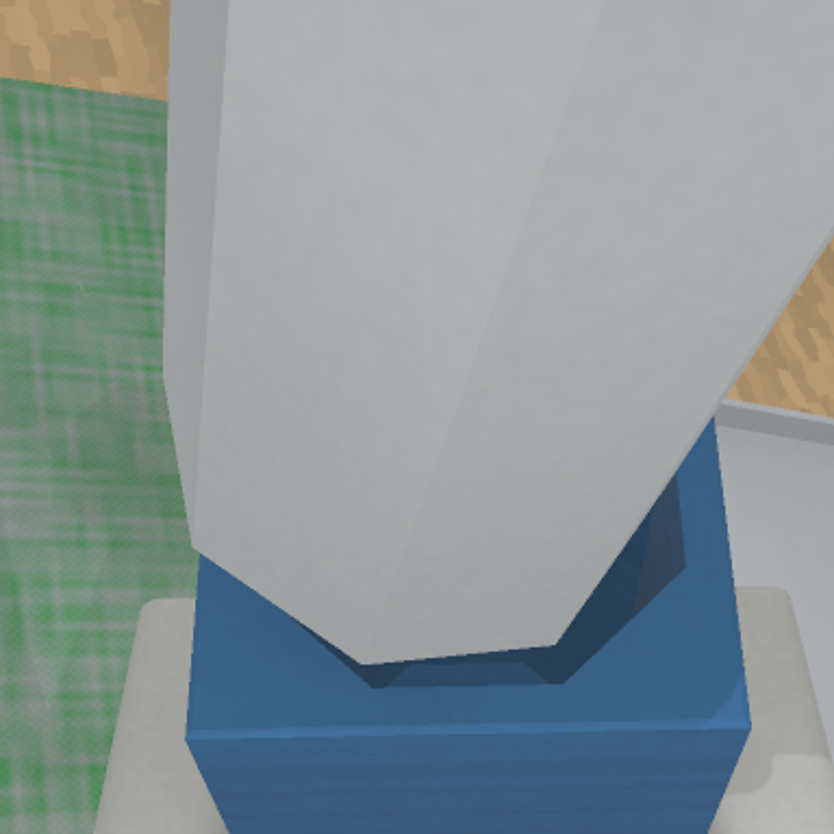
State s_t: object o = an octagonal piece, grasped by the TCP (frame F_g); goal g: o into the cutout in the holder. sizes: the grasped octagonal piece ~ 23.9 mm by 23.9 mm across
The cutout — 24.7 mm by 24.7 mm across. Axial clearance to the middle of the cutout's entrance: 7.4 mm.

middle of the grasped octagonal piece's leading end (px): (412, 445)
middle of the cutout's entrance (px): (463, 496)
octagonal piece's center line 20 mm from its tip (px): (512, 139)
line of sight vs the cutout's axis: 36.6°
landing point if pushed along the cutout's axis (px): (418, 529)

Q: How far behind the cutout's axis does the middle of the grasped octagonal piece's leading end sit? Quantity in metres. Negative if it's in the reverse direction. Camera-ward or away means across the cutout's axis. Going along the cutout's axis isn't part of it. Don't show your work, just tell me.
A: -0.0021

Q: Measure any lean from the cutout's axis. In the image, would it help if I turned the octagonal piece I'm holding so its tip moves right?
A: Yes

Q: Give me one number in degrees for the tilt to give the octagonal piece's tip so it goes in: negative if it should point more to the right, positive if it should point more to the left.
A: -13.5°

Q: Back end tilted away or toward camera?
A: toward

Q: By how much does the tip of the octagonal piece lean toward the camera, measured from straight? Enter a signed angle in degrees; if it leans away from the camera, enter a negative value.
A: -4.7°
